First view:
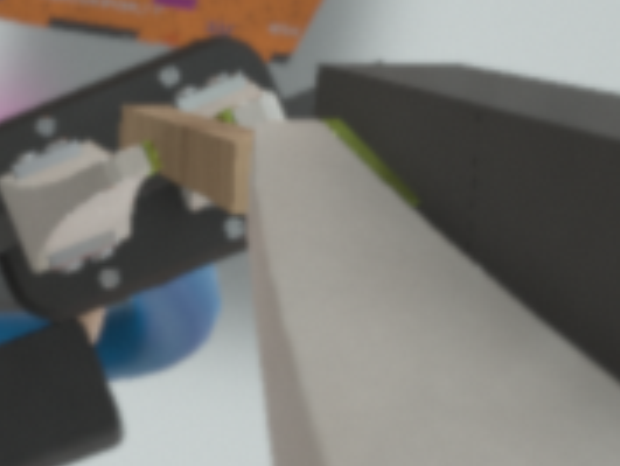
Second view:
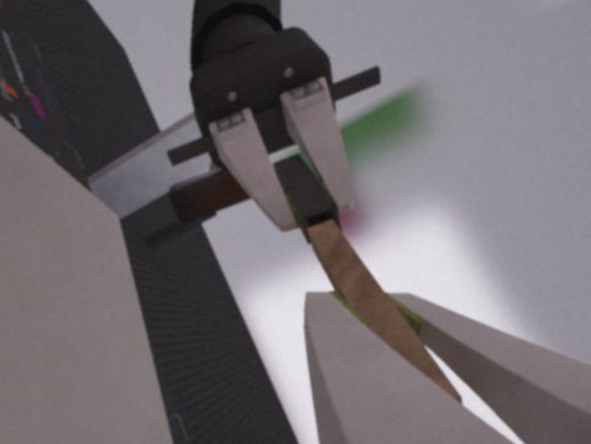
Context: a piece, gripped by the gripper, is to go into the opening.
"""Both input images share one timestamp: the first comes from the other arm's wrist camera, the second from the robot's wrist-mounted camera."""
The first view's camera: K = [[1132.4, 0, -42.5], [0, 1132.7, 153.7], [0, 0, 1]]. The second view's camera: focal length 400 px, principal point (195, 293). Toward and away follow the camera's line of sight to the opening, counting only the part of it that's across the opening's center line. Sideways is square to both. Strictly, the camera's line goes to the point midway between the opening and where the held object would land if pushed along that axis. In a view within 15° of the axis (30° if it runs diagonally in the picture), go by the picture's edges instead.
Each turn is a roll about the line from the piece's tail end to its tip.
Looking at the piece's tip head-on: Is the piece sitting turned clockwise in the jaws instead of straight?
yes
